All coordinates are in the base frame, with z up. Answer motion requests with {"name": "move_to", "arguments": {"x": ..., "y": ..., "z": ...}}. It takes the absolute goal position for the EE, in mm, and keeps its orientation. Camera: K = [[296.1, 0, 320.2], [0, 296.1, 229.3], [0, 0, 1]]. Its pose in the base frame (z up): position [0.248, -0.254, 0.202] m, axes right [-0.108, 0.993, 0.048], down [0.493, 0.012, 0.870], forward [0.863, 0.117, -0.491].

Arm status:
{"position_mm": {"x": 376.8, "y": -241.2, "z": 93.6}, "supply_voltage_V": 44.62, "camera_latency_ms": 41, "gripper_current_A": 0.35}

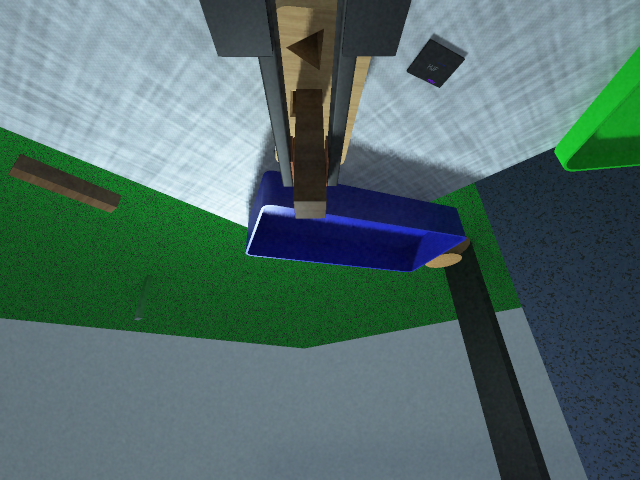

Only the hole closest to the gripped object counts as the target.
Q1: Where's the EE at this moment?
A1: {"x": 376.8, "y": -241.2, "z": 93.6}
